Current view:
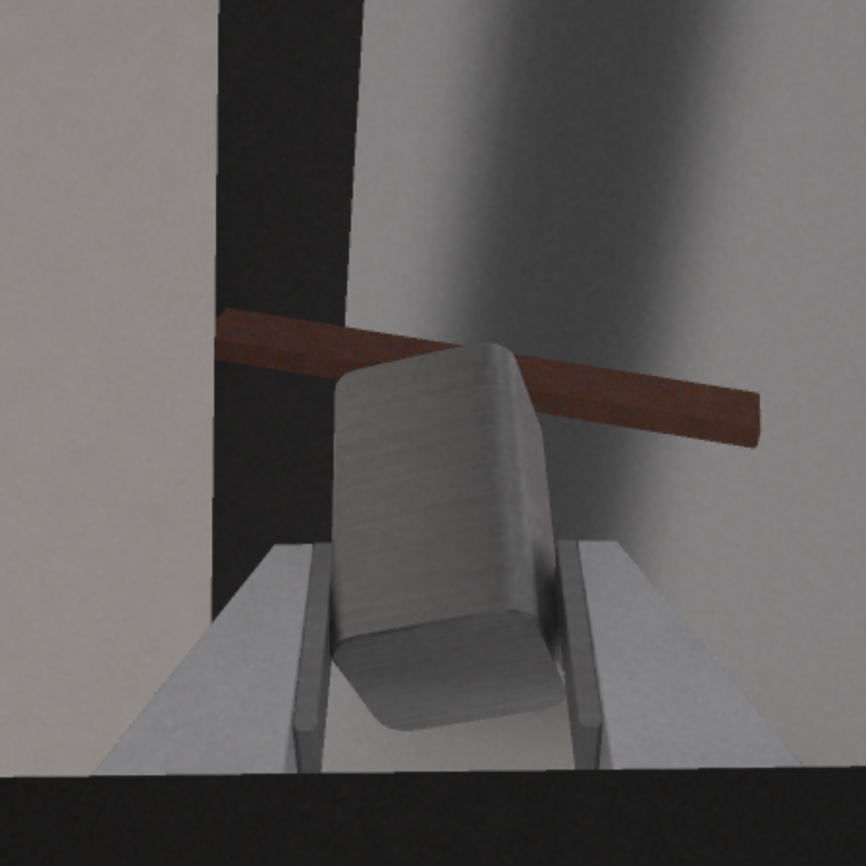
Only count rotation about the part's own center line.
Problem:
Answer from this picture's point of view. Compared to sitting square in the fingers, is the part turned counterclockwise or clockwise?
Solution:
Counterclockwise

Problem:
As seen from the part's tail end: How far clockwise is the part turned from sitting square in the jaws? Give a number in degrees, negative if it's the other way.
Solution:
-16

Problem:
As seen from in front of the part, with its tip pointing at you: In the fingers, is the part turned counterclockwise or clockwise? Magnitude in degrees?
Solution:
Clockwise, 16°
